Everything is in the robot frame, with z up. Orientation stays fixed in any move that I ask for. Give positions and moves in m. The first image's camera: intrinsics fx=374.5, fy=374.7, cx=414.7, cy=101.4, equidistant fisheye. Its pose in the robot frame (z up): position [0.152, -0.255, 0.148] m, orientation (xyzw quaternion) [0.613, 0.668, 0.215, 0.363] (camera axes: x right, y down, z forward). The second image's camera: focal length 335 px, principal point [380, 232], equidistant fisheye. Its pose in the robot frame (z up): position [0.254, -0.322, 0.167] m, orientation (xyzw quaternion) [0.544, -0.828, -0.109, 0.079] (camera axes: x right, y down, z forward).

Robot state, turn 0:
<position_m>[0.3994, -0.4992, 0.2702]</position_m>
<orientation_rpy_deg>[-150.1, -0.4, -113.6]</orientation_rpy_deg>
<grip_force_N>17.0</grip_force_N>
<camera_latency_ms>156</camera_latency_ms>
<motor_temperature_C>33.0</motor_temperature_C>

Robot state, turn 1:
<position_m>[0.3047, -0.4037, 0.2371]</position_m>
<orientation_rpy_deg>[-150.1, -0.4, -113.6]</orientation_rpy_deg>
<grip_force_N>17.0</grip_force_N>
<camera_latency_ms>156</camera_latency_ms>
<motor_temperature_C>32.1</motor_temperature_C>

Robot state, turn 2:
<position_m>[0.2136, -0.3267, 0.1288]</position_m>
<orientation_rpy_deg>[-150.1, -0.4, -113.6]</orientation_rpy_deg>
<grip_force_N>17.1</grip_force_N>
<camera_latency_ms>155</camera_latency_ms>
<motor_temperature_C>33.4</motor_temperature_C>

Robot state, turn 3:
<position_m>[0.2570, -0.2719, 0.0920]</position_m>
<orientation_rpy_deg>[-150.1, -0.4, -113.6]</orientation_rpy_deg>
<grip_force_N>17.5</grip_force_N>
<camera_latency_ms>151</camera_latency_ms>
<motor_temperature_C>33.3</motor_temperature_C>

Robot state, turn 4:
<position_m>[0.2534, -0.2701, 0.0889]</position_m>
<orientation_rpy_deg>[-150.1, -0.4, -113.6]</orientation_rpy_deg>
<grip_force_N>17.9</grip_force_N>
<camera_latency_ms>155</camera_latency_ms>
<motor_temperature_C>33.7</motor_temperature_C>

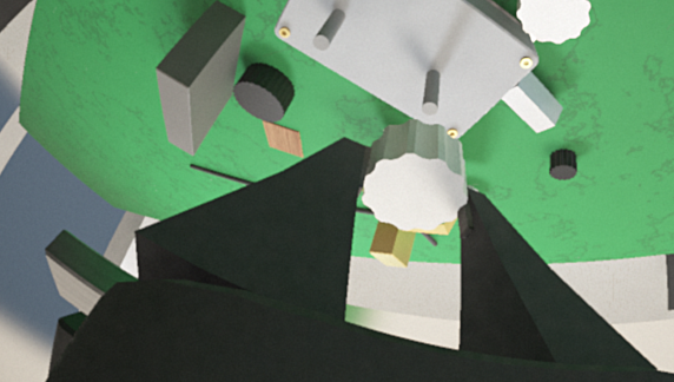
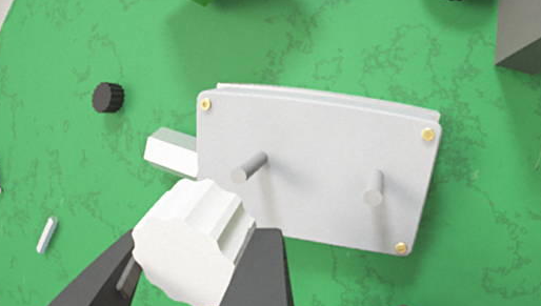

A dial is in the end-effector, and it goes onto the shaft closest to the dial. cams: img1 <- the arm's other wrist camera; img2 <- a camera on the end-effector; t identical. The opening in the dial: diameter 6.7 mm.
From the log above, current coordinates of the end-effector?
[0.2534, -0.2701, 0.0889]
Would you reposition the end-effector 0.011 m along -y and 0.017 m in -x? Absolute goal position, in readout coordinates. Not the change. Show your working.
Now at [0.2534, -0.2701, 0.0889]
Move by [-0.0170, -0.0110, 0.0000]
x: 0.2534 - 0.0170 = 0.2364
y: -0.2701 - 0.0110 = -0.2811
z: 0.0889 + 0.0000 = 0.0889
Answer: [0.2364, -0.2811, 0.0889]
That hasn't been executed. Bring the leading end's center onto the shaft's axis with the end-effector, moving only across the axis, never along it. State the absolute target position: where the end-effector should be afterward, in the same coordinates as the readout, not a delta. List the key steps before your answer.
Now at [0.2534, -0.2701, 0.0889]
Move by [0.0047, 0.0023, 0.0006]
x: 0.2534 + 0.0047 = 0.2581
y: -0.2701 + 0.0023 = -0.2678
z: 0.0889 + 0.0006 = 0.0895
Answer: [0.2581, -0.2678, 0.0895]
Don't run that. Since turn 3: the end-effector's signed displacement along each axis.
[-0.0036, 0.0018, -0.0031]
